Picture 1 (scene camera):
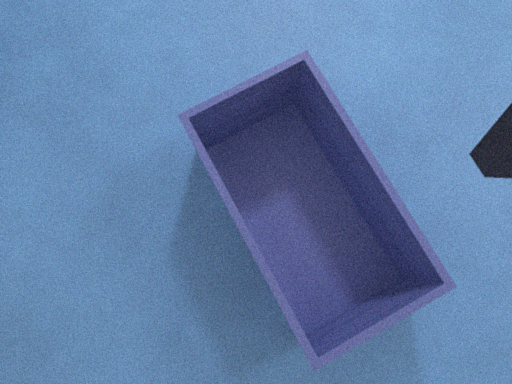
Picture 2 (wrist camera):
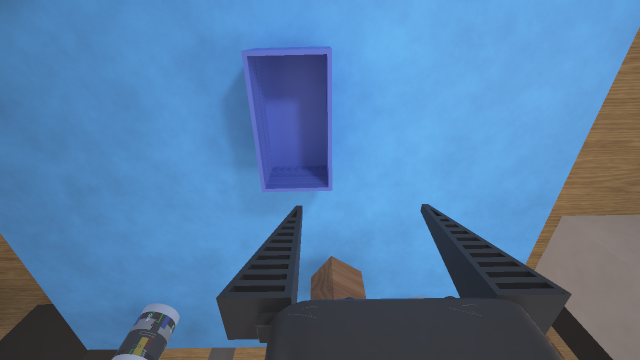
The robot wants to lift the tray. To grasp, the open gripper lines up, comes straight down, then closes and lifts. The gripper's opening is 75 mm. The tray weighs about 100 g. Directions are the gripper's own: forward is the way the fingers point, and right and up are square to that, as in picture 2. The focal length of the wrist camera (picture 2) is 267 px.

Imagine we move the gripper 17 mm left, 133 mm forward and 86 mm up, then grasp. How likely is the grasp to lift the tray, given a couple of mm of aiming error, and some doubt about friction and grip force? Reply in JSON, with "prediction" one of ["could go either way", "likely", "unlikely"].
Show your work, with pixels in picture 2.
Open fingertips: (287, 48) and (369, 48)
Their height above the table: 25 mm
Way in: a finger hits the tray at (279, 54).
Answer: {"prediction": "unlikely"}

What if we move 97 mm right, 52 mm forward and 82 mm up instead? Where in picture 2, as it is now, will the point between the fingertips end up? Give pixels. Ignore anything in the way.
(505, 58)

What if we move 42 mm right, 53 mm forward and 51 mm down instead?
(395, 221)

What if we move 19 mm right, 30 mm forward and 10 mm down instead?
(381, 196)

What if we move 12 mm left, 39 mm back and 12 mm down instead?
(348, 268)

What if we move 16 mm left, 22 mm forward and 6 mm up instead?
(334, 183)

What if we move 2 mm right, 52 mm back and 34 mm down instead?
(375, 319)

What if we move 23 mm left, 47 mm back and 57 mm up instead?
(329, 153)

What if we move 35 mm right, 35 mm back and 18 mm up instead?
(446, 218)
